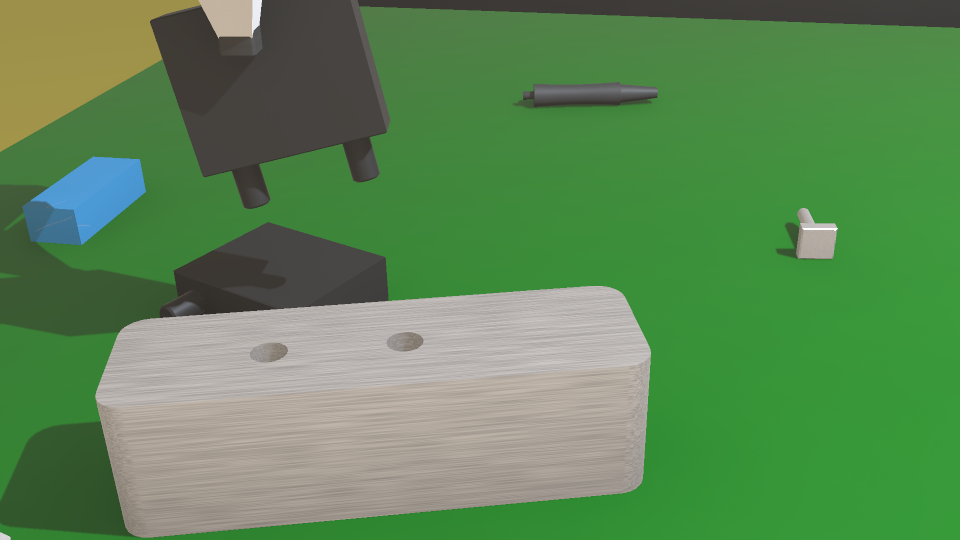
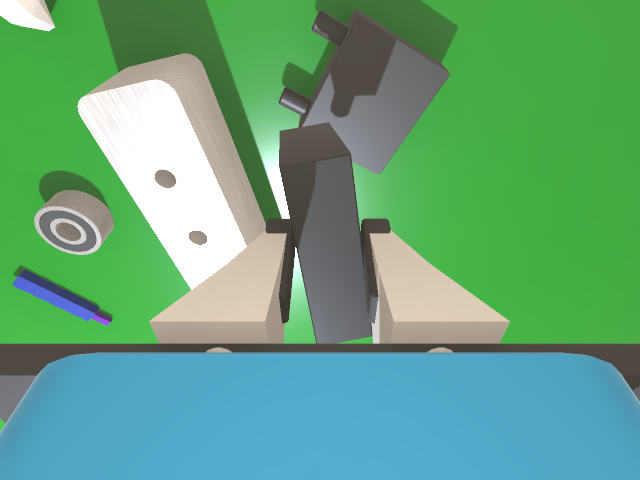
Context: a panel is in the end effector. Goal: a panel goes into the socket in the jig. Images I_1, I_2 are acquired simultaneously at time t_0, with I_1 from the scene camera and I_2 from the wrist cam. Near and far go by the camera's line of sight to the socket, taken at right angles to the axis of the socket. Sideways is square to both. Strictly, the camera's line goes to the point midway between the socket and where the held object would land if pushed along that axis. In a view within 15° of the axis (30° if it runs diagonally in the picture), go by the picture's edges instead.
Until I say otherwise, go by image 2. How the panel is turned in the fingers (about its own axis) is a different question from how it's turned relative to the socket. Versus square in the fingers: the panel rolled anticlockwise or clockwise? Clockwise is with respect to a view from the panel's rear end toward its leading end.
Anticlockwise
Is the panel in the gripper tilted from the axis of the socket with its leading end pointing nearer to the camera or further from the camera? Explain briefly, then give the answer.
Leading end at x=314, y=190
50 mm back along its center line: x=329, y=251
If it were straight, that would be at x=309, y=285
The difference has a component of 35.3 px nearer to the camera
At about 2.83 px/mm, that's 35.3 / 2.83 = 12.5 mm
Its rear end leans asin(12.5 / 50) = 14° that way, so its leading end points further from the camera
=> Further
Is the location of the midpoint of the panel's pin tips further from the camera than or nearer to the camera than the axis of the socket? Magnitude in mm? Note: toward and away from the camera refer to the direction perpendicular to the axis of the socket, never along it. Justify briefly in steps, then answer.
Image 2: leading end at x=314, y=190, socket at x=182, y=210
Image 1: leading end at x=312, y=191, socket at x=337, y=346
Let g be the gap along the axis, d the offset away from image 2's camera, and s the offset to the right in image 2
s ≈ 47.8 mm
In image 2 it looks -28.2 mm out along the axis: 0.64 g + 0.75 d - 0.16 s = -28.2
In image 1 it looks 44.5 mm out along the axis: 0.85 g - 0.31 d + 0.41 s = 44.5
Solving: g = 14.7 mm, d = -40.0 mm
=> 40.0 mm nearer
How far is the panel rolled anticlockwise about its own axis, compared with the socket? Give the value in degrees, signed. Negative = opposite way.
-4
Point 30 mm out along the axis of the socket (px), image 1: x=326, y=233
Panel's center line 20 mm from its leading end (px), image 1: x=291, y=123
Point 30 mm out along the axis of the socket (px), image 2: x=159, y=255
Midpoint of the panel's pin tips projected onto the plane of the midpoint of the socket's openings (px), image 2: x=315, y=171
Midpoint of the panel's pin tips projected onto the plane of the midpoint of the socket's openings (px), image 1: x=316, y=237
